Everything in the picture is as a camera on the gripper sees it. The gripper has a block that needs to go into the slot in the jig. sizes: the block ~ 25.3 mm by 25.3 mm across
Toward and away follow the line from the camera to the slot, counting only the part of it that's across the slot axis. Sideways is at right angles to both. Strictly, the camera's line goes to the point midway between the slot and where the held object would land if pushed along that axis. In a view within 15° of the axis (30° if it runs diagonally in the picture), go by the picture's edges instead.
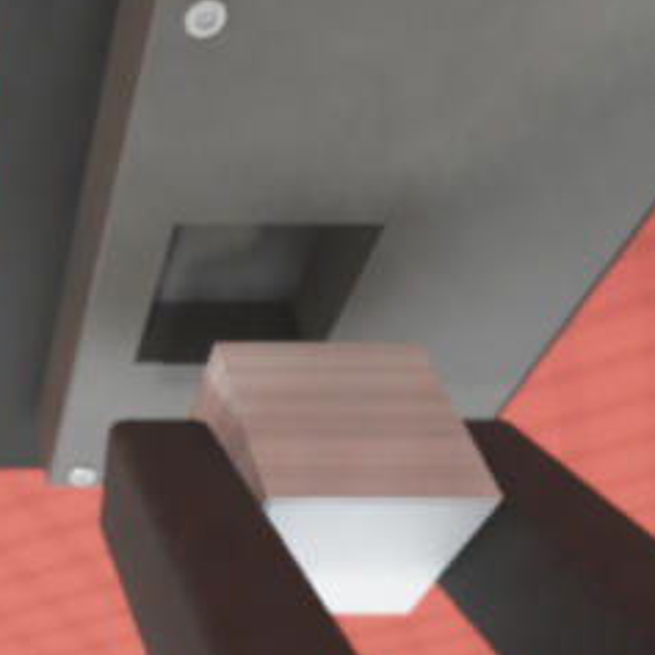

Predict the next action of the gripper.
It's lined up and straight, so push it straight in.
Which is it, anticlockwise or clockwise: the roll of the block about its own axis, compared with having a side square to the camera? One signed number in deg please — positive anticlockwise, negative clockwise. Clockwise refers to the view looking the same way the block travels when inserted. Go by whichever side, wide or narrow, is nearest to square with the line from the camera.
-29
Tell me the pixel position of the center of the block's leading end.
[285, 404]
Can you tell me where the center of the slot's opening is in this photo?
[250, 299]
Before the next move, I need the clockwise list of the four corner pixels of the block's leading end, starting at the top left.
[218, 343], [412, 342], [343, 458], [174, 458]
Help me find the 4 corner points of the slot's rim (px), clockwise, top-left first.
[174, 223], [385, 224], [315, 364], [133, 363]
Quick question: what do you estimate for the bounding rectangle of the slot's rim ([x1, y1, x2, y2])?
[133, 223, 385, 364]
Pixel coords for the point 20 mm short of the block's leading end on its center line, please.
[334, 534]
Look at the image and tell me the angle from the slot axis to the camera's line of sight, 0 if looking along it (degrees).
48°
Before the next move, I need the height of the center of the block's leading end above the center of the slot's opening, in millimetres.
19.0 mm
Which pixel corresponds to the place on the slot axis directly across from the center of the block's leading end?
[287, 399]
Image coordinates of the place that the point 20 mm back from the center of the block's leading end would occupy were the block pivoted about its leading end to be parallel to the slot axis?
[332, 534]
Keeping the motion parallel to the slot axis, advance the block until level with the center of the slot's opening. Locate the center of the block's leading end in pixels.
[248, 304]
